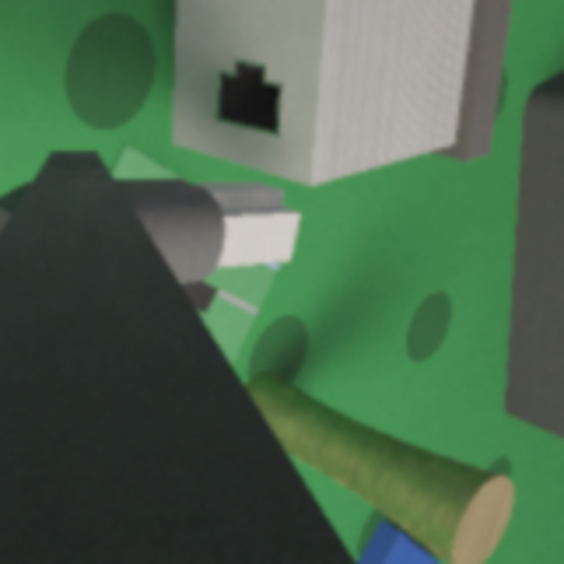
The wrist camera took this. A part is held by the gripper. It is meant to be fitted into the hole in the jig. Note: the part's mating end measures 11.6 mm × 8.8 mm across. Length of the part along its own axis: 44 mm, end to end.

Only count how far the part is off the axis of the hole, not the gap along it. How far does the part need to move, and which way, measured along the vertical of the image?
17.5 mm toward the top

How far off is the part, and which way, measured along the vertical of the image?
17.5 mm toward the bottom

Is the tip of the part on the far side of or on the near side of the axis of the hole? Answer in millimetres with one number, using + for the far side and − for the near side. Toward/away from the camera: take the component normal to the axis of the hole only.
-6.9

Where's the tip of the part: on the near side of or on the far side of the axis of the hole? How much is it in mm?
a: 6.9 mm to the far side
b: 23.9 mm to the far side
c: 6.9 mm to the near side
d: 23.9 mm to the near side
c
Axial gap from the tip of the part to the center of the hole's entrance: 9.9 mm
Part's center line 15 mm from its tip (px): (186, 229)
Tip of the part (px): (264, 224)

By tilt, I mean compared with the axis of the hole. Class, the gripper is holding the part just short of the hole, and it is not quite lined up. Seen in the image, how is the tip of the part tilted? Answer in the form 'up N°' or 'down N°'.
down 9°

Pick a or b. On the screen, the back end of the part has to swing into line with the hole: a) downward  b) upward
a
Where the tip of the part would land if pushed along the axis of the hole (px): (311, 209)
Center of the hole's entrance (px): (248, 102)
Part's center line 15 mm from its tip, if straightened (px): (185, 248)
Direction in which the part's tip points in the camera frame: [0.79, -0.05, 0.61]
